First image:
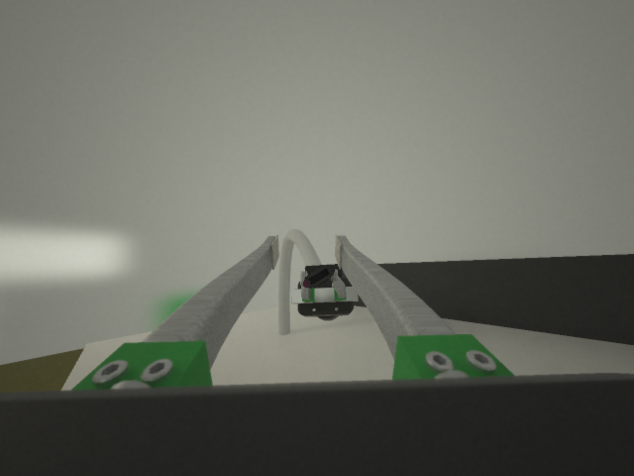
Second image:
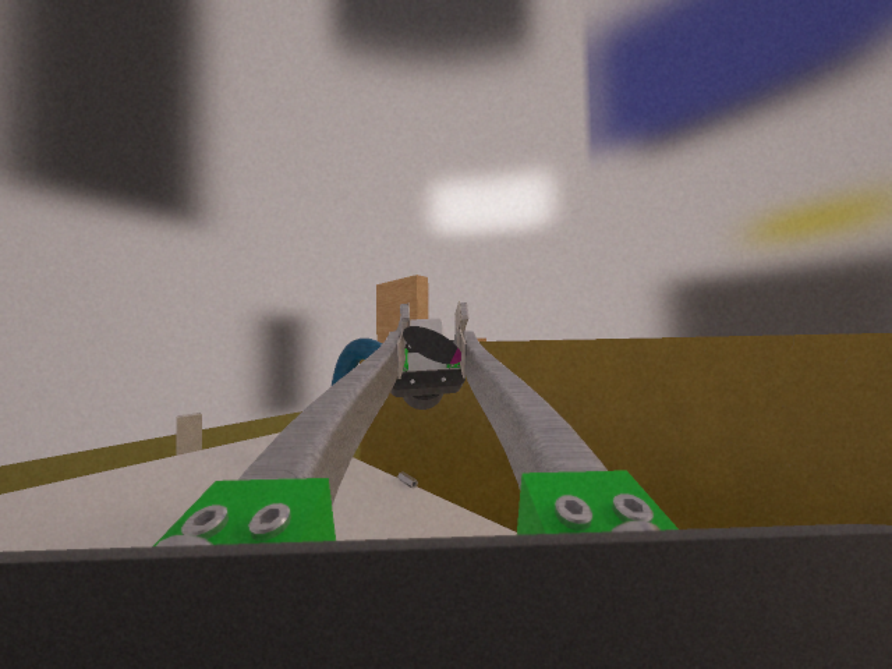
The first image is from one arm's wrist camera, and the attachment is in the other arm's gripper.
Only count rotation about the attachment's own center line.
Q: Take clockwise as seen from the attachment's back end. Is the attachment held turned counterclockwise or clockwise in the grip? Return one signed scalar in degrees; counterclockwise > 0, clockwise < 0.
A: -27.4
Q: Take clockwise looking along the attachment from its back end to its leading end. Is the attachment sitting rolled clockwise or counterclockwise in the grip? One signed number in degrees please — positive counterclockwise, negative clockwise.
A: -27.4
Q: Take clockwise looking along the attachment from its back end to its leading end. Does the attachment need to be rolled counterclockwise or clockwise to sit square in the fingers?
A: Counterclockwise
